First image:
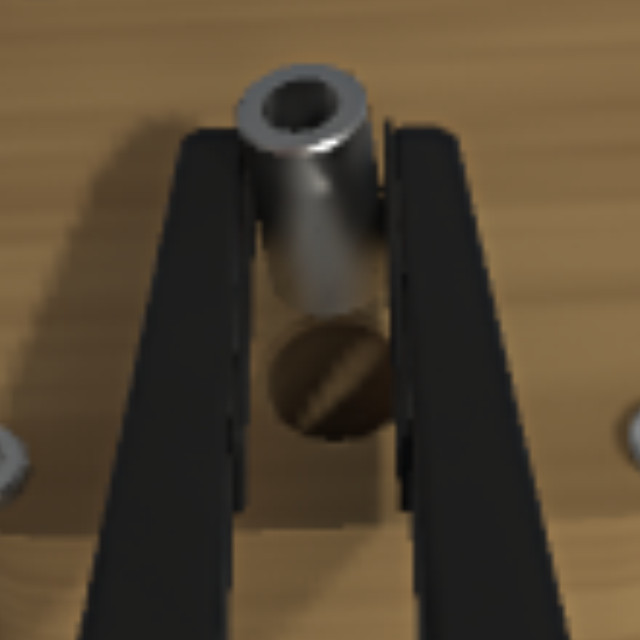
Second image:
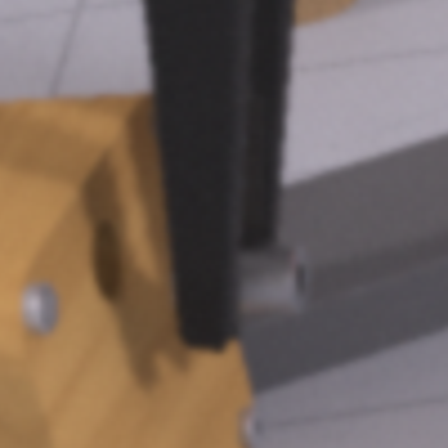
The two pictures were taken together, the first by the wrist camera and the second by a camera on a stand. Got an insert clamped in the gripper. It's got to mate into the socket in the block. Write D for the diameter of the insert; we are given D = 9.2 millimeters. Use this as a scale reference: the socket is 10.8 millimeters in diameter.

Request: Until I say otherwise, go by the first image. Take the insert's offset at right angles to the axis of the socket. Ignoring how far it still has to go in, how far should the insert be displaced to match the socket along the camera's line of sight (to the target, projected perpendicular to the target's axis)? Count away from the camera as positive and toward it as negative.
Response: -3.3 mm
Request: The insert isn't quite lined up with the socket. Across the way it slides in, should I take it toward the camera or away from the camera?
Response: toward
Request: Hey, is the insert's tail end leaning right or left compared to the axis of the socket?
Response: left
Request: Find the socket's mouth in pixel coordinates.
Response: (337, 375)
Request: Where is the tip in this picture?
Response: (330, 269)
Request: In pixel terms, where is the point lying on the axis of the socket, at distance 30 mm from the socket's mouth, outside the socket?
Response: (311, 114)
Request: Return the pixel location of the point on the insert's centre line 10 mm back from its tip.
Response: (313, 173)
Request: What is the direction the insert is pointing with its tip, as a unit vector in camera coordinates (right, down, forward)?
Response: [0.14, 0.75, 0.65]
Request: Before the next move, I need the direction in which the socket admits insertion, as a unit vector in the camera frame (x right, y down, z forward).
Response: [0.07, 0.68, 0.73]
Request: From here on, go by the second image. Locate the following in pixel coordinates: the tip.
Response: (179, 277)
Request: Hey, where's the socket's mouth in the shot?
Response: (110, 259)
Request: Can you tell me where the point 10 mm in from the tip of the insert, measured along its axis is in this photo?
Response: (252, 278)
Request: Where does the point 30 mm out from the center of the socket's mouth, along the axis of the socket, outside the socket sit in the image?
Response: (323, 249)
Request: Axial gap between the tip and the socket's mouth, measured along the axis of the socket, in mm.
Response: 8.9 mm
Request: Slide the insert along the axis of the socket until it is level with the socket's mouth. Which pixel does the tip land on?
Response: (116, 280)
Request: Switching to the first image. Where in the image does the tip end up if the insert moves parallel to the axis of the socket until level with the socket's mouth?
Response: (337, 338)
